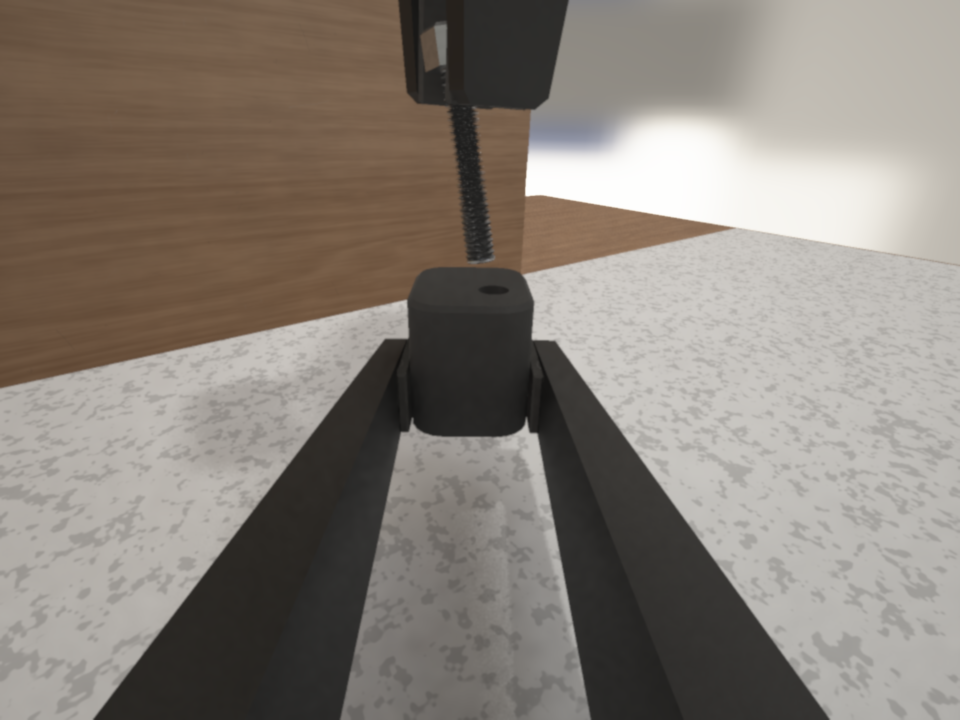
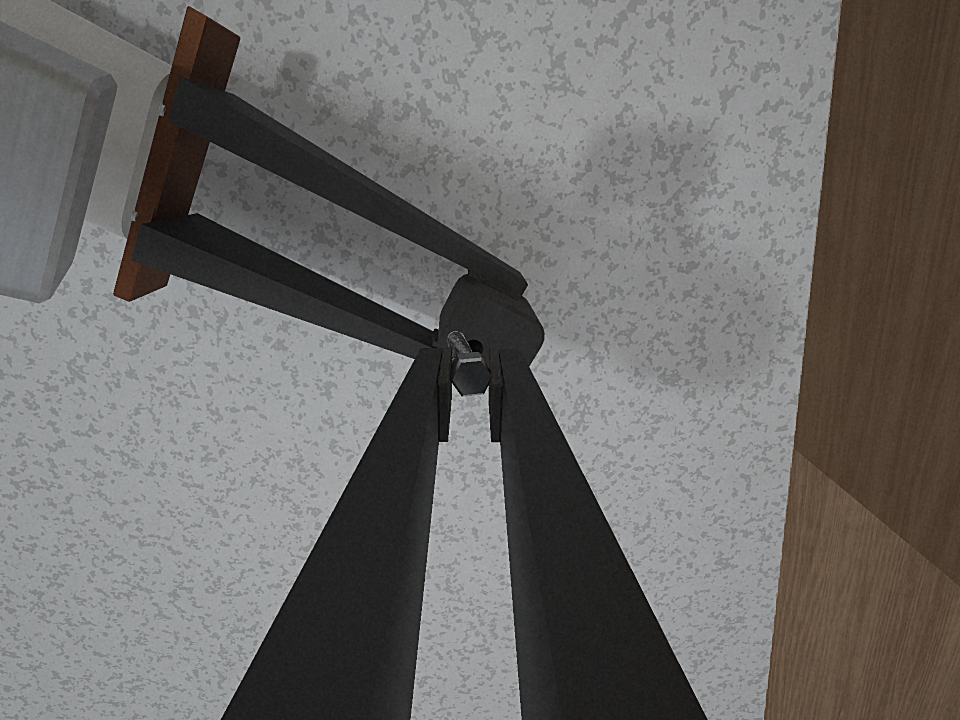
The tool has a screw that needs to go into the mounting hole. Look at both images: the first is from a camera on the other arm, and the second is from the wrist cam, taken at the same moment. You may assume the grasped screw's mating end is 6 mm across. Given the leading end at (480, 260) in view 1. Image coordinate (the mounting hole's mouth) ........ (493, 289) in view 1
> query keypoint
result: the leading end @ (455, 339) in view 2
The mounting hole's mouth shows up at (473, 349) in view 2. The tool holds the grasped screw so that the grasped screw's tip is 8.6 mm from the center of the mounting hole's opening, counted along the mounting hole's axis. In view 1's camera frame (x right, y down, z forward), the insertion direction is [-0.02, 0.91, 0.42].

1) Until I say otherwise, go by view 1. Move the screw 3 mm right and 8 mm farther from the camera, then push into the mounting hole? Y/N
No. Swing the screw's tail end 8° right, pivoting on its leading end. Then make that move, and guide it straight in.
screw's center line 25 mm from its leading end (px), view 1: (463, 121)
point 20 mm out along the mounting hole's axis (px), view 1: (496, 196)
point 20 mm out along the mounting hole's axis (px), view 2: (476, 373)
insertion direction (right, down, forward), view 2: [-0.06, -0.38, 0.93]
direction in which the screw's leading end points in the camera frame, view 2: [-0.15, -0.27, 0.95]
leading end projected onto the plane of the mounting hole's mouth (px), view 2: (455, 330)
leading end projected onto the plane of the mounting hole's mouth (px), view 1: (479, 301)
